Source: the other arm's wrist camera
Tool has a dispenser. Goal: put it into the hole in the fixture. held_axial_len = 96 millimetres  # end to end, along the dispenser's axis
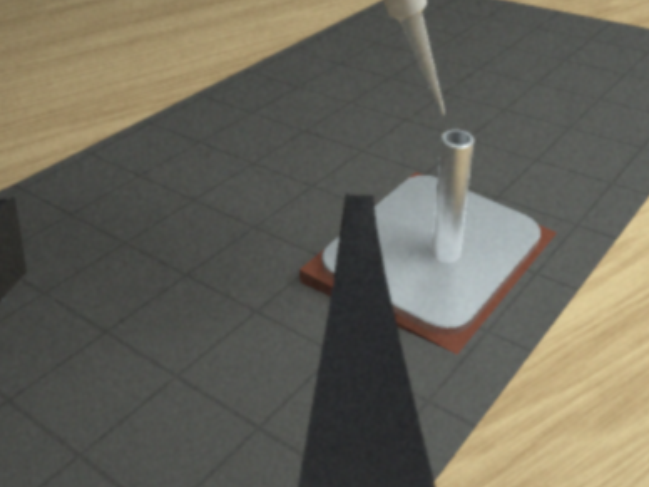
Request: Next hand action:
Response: Swing the dispenser's tail end 20 degrees right and 5 degrees away from the camera, pivoting on its leading end. Move the dispenser 5.6 mm right and 2.8 mm away from the camera. Then push it straight in.
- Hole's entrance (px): (457, 137)
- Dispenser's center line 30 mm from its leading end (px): (416, 34)
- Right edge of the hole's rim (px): (470, 139)
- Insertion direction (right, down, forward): [-0.05, 0.87, 0.50]
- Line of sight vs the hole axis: 58 degrees
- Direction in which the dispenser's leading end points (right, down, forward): [0.30, 0.80, 0.52]
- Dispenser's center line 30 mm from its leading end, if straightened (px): (450, 28)
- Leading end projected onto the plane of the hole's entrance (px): (440, 140)
